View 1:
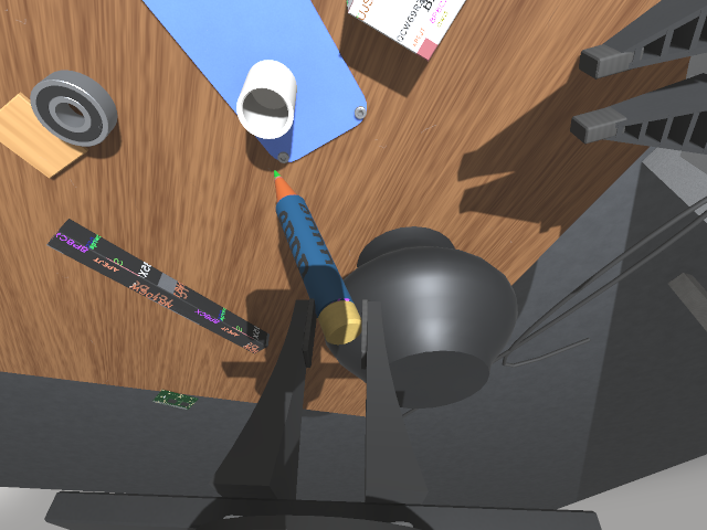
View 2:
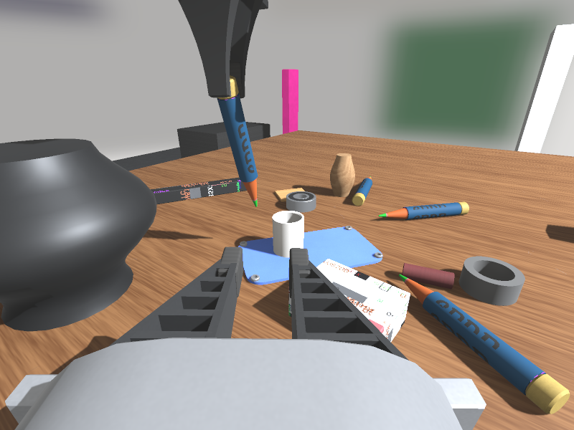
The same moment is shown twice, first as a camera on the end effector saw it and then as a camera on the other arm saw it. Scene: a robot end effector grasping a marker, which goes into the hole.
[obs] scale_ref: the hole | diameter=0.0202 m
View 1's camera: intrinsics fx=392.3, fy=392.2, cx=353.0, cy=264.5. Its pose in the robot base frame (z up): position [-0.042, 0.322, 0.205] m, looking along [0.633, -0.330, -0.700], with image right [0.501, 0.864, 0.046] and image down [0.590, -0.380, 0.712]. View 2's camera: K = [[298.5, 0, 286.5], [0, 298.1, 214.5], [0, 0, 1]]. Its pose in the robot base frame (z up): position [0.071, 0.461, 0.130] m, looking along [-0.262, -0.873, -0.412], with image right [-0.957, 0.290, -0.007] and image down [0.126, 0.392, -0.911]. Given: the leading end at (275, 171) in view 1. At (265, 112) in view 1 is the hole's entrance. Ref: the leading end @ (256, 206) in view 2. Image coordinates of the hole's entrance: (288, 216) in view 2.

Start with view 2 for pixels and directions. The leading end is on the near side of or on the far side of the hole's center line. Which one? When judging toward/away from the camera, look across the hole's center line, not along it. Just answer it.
Far side
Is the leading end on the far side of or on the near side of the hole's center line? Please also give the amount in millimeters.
5.9 mm to the far side
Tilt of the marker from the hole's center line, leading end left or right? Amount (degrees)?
8 degrees right
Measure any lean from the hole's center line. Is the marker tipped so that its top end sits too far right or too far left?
left
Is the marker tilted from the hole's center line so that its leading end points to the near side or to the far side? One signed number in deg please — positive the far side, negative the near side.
17
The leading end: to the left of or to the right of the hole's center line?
Left
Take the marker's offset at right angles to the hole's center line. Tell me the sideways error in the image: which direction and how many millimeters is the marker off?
Left, 24.9 mm
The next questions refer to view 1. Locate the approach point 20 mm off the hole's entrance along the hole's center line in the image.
(259, 134)
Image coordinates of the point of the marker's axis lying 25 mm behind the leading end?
(288, 202)
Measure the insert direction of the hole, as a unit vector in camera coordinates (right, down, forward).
[-0.05, -0.71, 0.70]
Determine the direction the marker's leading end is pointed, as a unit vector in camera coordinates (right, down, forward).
[-0.36, -0.70, 0.62]
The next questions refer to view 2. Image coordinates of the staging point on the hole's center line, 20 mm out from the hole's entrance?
(288, 193)
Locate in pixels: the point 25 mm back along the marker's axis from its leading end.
(249, 180)
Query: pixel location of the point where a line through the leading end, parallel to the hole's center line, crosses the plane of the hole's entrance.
(256, 214)
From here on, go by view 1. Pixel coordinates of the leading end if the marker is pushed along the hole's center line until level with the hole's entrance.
(276, 163)
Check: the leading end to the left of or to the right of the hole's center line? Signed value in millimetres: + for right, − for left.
9.6
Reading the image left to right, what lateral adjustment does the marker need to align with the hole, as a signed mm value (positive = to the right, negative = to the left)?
-9.6 mm
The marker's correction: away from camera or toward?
Toward the camera.
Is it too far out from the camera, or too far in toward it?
Too far out from the camera, 23.7 mm.
